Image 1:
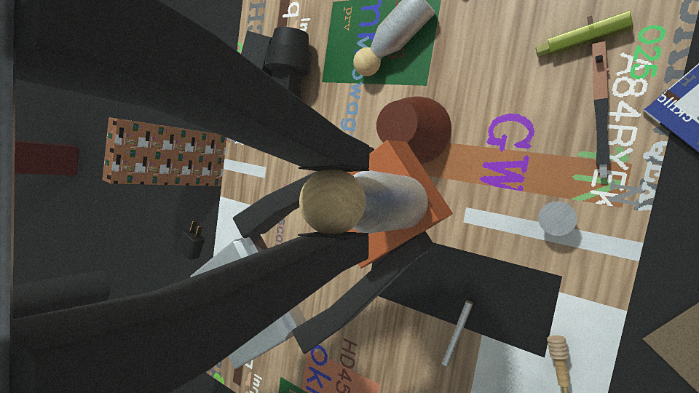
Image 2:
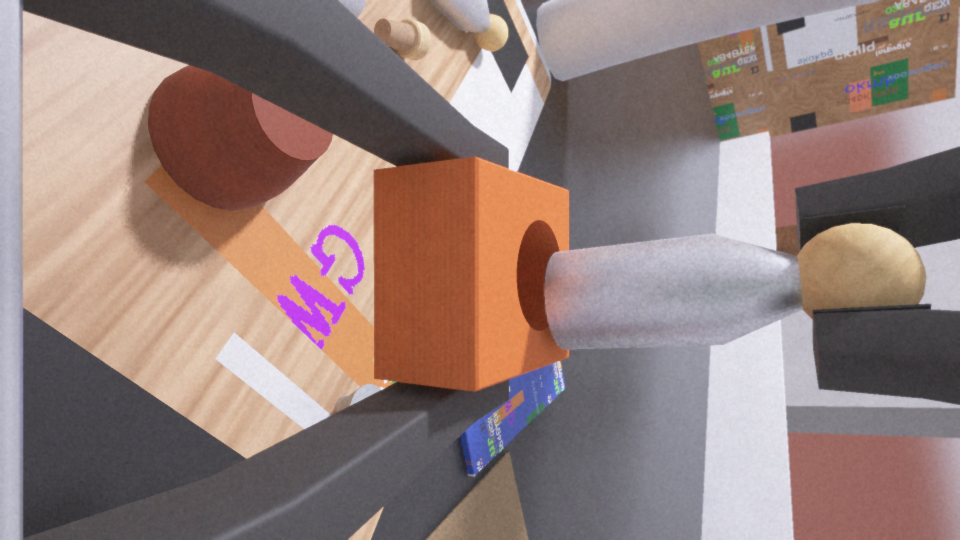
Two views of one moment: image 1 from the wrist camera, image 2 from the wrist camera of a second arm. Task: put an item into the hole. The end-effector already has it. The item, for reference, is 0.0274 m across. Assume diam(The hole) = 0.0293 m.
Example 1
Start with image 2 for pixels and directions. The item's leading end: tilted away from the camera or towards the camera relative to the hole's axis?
Towards
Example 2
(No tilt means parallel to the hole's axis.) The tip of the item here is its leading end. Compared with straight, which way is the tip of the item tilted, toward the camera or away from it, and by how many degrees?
Toward the camera, 2°
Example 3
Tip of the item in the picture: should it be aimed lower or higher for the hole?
higher
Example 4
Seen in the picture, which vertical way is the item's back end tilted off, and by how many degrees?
Up, 5°
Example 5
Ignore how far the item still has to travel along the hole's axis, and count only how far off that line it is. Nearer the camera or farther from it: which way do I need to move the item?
Nearer the camera.
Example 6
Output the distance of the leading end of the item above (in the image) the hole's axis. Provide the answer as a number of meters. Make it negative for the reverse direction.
-0.0067
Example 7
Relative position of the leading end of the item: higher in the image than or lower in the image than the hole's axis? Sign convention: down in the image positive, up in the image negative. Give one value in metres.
0.0067
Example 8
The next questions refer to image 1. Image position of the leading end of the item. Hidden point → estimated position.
(402, 202)
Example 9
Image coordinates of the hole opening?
(381, 201)
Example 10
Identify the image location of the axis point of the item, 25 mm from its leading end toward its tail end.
(382, 202)
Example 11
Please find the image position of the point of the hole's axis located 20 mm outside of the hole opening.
(365, 204)
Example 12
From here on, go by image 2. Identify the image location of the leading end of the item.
(561, 300)
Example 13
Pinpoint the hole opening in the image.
(541, 275)
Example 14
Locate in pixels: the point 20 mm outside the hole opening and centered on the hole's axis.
(615, 275)
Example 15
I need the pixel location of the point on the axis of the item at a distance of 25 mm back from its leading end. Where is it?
(652, 293)
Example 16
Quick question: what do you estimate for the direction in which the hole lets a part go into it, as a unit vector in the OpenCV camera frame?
[-0.86, 0.00, 0.50]
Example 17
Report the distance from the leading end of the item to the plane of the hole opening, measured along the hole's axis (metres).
0.0015
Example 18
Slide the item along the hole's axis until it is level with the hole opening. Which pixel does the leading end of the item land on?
(556, 300)
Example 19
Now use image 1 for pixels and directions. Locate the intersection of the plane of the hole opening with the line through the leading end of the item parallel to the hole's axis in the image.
(403, 201)
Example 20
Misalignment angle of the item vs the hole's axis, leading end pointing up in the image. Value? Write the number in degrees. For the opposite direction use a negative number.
-6
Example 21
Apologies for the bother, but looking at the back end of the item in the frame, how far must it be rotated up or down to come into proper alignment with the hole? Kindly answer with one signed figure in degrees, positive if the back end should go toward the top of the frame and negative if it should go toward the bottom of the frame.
-6°
